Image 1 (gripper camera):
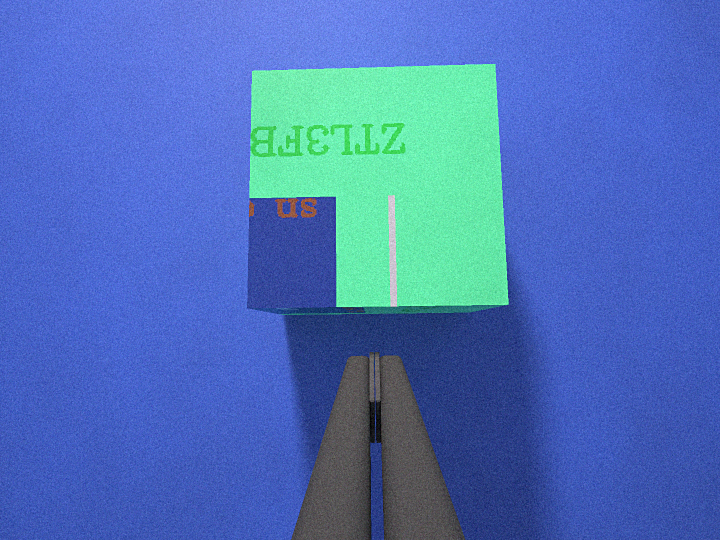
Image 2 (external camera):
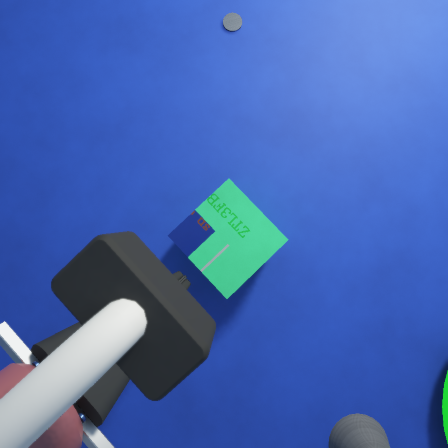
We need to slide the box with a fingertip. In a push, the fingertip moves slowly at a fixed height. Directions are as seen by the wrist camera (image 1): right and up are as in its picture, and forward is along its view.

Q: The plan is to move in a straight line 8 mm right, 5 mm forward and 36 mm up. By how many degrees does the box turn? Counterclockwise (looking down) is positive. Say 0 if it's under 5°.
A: 10

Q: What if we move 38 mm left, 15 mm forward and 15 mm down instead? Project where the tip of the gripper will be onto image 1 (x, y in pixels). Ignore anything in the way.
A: [255, 409]

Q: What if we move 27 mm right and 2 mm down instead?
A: [466, 381]
